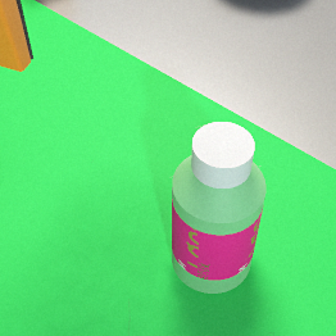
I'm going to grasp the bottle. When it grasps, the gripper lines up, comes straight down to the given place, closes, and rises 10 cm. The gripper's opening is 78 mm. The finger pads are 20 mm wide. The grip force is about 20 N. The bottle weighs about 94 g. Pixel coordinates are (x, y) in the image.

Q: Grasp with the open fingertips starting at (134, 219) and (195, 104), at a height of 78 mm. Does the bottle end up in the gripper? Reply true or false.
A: false
